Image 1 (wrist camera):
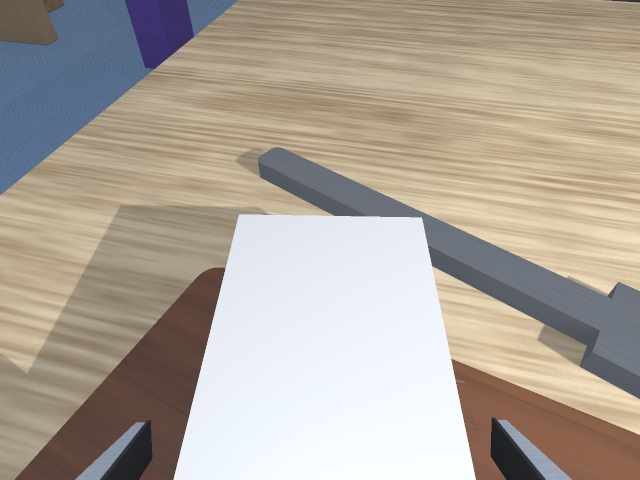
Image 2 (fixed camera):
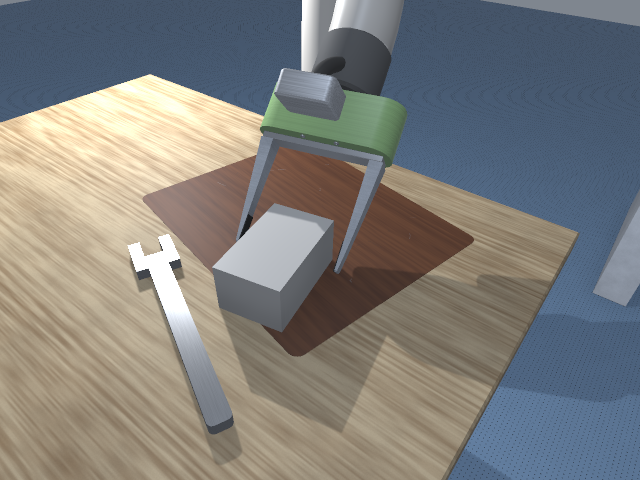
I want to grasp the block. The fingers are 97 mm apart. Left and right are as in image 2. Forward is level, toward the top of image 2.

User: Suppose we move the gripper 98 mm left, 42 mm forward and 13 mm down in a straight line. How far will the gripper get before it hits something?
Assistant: About 18 mm
